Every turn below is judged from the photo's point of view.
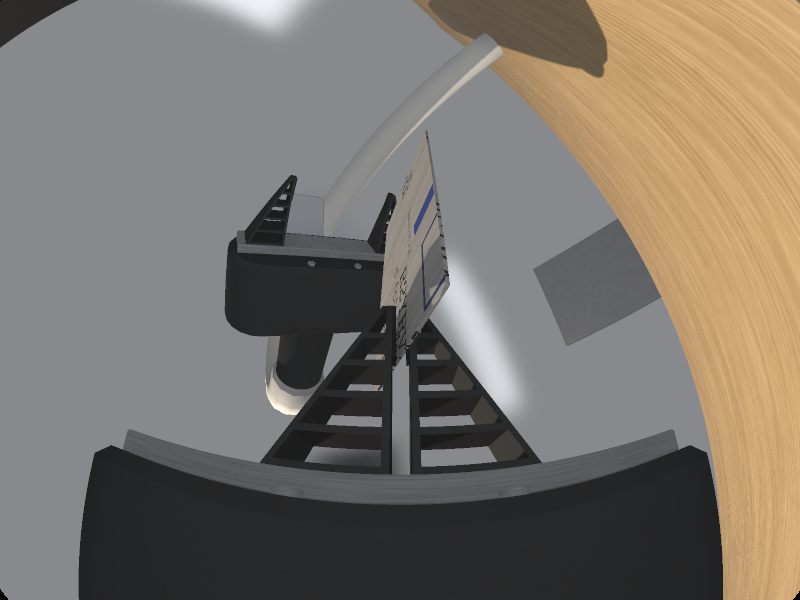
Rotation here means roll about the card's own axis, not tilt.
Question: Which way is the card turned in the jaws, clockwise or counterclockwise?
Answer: clockwise
